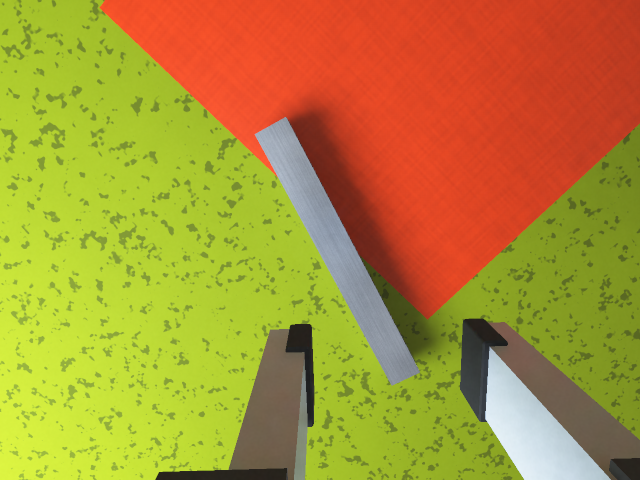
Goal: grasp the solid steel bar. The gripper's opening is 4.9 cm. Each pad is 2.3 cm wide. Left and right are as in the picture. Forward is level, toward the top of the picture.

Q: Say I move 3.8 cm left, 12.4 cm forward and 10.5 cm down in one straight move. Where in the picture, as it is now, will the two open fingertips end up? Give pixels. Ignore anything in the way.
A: (245, 48) and (336, 44)

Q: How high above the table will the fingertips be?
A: 1.1 cm

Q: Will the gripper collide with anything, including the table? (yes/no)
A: no

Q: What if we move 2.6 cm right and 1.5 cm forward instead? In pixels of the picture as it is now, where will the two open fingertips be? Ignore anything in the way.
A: (392, 318) and (543, 314)

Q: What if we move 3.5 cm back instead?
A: (313, 451) and (453, 447)
